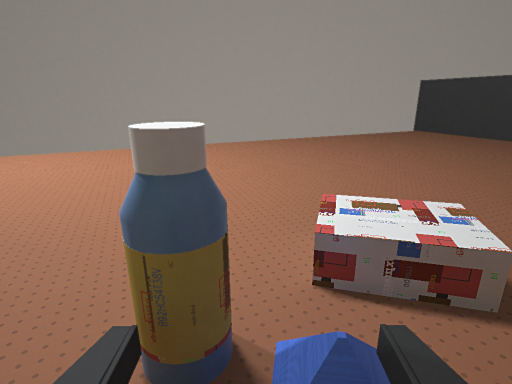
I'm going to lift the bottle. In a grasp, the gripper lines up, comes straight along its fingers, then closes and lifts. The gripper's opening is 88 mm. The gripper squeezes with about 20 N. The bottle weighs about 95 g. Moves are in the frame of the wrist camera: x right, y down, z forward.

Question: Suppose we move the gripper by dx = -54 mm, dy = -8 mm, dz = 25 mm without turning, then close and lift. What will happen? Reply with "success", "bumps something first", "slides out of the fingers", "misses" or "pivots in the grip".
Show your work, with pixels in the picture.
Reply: Open fingertips: (41, 295) and (235, 294)
Their height above the table: 34 mm
Way in: clear.
The fingers overlap it by 20 mm from their tips.
Width at the pads: 41 mm
Once gripped, the pads press on it about 10° from head-on.
Weight: about 95 g
Center of mass: (180, 265)
The pads can hold that.
Answer: success

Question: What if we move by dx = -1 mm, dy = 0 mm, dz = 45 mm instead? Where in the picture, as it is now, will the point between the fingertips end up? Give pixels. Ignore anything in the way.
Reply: (255, 296)

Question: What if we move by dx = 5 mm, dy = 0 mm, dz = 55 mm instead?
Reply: (266, 290)

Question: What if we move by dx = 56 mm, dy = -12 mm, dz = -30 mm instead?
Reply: (468, 350)

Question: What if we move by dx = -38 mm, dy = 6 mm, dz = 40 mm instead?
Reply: (182, 310)

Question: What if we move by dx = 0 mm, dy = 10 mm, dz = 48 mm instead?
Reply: (258, 312)
